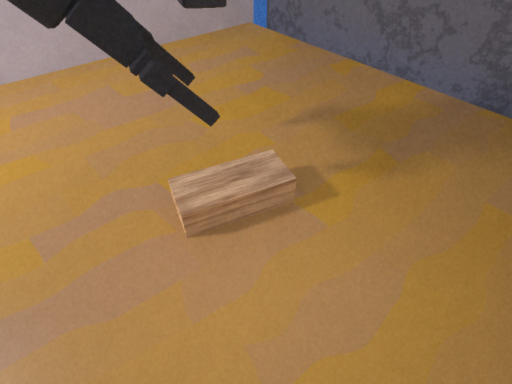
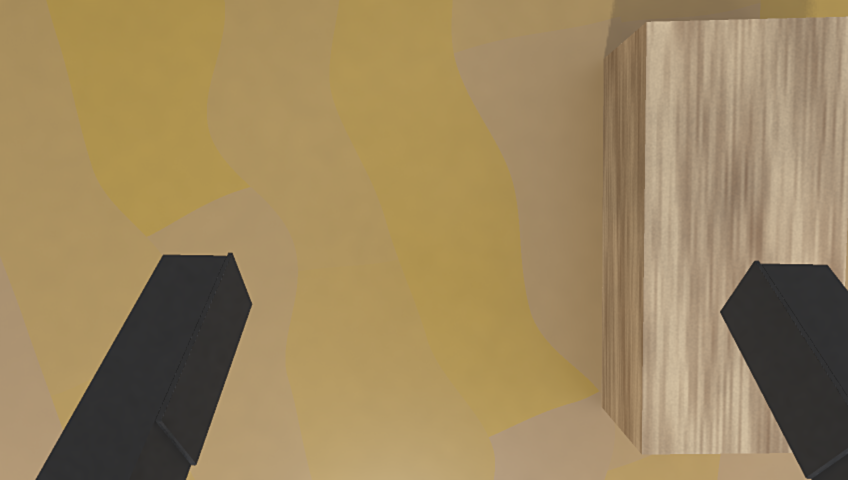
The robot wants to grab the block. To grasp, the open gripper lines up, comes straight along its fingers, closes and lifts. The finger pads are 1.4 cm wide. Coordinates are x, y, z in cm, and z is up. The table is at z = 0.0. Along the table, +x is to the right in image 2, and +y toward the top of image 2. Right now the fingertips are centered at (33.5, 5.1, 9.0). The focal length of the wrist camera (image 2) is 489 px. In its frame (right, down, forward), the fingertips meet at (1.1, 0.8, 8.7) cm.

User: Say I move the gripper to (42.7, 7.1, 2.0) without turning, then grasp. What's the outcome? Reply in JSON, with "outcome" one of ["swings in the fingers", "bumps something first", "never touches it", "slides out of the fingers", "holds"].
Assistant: {"outcome": "holds"}
